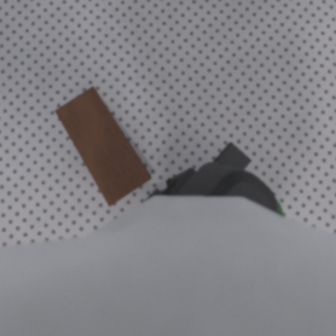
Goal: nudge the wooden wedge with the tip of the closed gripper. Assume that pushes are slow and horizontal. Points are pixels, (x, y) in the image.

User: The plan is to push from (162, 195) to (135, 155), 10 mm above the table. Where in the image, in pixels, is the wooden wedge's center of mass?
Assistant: (109, 154)

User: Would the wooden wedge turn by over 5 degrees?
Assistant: Yes.
